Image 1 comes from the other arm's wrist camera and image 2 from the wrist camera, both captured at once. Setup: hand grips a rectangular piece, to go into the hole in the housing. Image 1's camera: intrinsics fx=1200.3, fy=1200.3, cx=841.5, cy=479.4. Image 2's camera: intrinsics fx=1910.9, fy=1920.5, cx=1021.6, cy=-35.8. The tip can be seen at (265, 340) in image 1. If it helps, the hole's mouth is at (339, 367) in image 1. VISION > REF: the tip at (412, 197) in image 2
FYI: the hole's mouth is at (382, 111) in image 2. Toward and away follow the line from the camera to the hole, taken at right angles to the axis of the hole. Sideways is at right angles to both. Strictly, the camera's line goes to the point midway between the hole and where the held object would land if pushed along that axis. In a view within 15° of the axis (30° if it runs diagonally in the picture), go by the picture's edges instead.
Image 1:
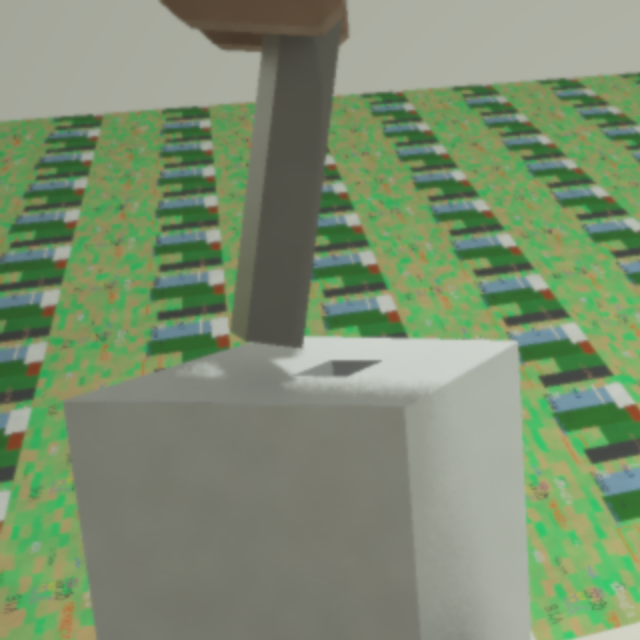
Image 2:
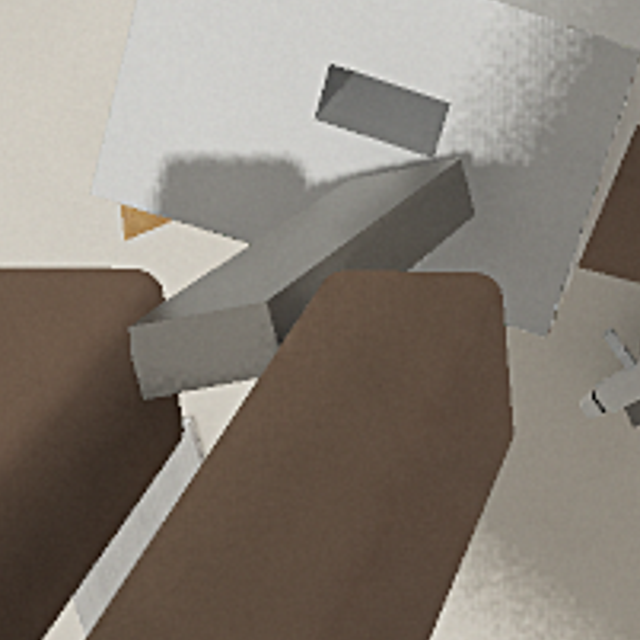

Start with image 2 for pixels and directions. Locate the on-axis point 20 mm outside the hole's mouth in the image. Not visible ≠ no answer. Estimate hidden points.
(297, 227)
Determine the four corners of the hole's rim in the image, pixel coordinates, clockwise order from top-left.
(329, 63), (450, 103), (433, 158), (314, 119)
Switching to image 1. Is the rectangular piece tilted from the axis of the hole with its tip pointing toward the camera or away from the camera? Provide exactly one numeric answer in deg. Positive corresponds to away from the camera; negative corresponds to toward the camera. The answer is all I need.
-4
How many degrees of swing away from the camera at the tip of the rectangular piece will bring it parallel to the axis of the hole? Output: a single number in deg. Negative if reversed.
+4
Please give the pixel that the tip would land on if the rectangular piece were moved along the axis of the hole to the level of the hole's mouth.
(269, 375)
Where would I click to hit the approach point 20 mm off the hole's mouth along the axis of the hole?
(321, 154)
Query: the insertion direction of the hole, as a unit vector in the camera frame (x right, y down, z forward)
[-0.02, 0.97, 0.25]
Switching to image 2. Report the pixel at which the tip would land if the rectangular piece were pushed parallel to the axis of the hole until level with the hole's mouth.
(423, 179)
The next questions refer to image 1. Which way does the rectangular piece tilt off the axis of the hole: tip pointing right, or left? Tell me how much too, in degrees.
Left, 11 deg
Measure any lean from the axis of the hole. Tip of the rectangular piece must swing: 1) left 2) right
2
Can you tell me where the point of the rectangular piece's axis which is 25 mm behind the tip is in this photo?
(297, 64)
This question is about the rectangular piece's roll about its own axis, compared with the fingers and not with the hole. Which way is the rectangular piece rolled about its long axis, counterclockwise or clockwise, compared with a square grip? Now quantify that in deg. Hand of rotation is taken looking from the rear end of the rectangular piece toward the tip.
Counterclockwise, 13 deg
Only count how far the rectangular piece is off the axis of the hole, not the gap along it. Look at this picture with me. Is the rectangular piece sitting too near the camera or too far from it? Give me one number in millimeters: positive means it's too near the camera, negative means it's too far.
+2.4 mm
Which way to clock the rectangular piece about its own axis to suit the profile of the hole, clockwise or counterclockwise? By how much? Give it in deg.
Clockwise, 33 deg
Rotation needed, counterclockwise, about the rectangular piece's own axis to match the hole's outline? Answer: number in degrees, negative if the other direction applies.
-33
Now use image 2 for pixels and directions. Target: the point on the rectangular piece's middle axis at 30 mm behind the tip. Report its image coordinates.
(239, 324)
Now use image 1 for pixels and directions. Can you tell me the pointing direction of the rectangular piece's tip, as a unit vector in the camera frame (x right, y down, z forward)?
[-0.17, 0.98, 0.11]
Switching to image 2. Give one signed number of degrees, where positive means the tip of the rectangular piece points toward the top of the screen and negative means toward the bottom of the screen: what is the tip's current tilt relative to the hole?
-11
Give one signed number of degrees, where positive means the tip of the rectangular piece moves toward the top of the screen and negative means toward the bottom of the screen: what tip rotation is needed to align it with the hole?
11
